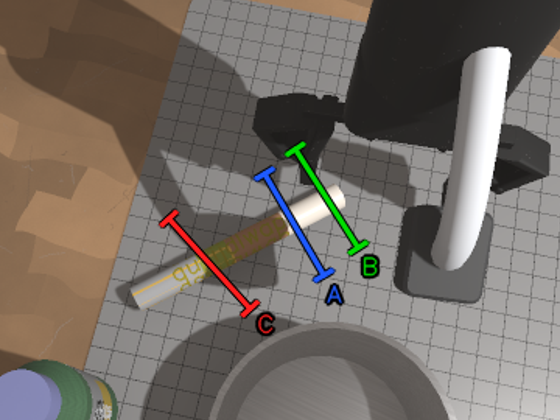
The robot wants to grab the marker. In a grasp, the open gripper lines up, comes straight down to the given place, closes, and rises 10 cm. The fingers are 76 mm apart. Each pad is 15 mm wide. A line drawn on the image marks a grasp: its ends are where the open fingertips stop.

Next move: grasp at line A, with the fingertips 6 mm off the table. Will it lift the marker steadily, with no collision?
Yes.
